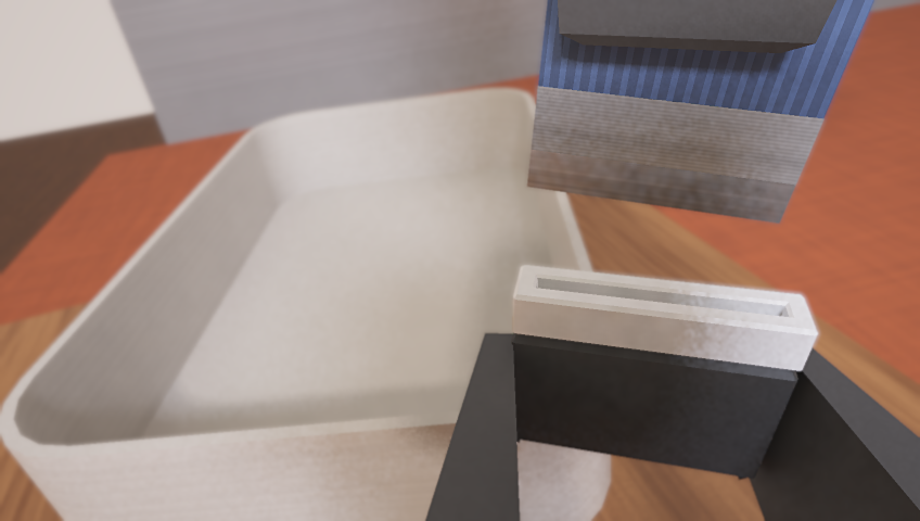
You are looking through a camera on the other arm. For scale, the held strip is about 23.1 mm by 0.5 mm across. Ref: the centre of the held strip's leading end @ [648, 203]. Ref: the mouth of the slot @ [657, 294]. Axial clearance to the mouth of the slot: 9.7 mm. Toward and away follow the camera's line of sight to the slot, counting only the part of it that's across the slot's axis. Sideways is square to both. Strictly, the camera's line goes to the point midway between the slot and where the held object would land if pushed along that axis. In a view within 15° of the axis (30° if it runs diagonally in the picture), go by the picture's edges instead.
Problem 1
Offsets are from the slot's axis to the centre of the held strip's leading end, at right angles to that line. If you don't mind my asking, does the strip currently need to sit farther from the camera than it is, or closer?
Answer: closer

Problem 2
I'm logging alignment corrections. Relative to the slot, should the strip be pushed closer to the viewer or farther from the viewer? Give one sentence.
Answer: It should be pushed closer to the viewer.

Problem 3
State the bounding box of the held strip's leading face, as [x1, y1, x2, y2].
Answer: [531, 185, 774, 223]

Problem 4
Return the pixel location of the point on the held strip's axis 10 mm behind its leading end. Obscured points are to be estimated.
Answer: [675, 100]

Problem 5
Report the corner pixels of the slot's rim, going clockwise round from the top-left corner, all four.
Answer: [538, 275], [786, 303], [790, 315], [535, 286]

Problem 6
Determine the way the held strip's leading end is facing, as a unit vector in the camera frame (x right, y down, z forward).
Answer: [-0.03, 0.79, 0.61]

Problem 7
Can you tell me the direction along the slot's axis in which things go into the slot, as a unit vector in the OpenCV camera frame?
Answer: [0.03, 0.81, 0.59]

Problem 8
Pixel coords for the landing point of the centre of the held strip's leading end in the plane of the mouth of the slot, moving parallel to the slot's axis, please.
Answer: [633, 285]

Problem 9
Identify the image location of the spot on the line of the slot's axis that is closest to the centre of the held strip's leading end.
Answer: [675, 211]

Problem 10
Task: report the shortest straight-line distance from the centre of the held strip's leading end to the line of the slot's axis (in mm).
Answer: 2.6 mm
